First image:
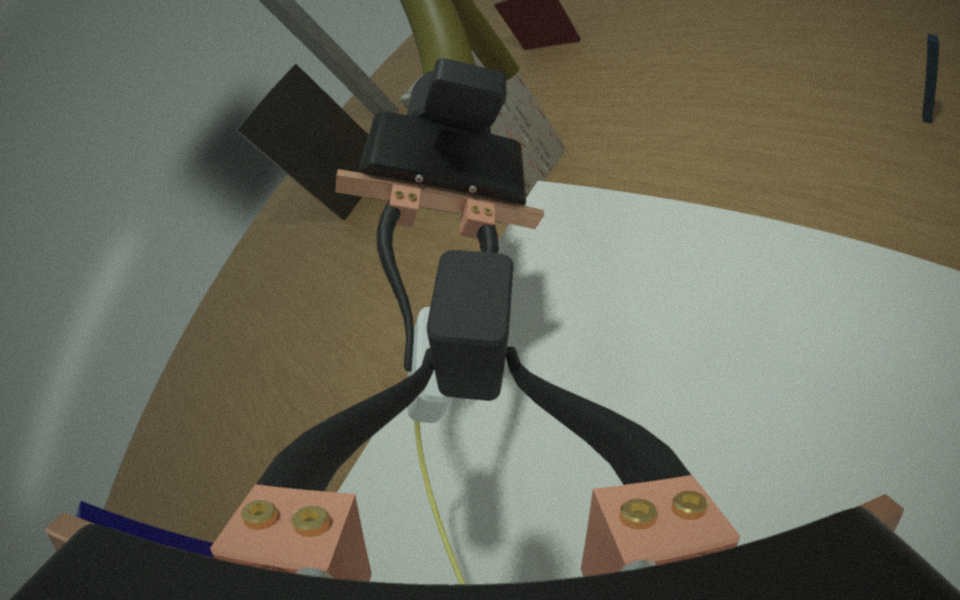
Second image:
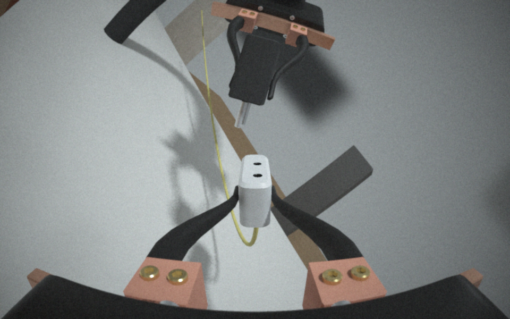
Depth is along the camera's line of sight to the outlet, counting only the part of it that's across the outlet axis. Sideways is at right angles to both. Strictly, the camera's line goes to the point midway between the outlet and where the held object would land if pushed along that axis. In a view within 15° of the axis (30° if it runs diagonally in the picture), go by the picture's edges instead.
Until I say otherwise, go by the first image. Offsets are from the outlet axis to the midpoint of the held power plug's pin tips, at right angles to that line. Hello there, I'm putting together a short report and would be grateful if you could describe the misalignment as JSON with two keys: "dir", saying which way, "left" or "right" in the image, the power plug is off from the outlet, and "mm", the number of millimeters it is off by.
{"dir": "right", "mm": 22.4}

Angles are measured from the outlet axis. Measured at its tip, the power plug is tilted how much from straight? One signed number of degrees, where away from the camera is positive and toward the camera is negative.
+10°

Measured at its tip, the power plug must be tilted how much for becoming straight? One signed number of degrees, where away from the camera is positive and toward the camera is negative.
-10°

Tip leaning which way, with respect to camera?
Away from the camera.

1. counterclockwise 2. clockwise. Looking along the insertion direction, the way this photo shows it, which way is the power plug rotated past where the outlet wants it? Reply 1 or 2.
2

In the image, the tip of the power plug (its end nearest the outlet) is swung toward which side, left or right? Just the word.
right

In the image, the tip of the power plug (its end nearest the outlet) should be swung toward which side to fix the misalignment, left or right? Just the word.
left

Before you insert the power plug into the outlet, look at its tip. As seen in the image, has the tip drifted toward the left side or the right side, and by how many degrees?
The right side, 14 degrees

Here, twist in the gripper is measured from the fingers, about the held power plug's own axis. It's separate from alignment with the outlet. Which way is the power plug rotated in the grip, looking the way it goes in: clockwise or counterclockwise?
clockwise

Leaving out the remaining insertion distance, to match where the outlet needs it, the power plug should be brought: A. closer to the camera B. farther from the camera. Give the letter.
B

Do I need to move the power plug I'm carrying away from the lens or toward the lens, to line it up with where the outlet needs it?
I need to move it away from the lens.
